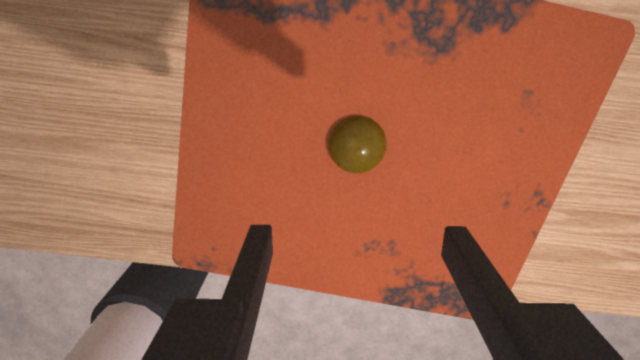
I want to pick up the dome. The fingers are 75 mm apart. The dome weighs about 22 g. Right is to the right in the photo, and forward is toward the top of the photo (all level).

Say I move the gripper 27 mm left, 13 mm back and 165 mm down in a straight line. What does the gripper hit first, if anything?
The dome
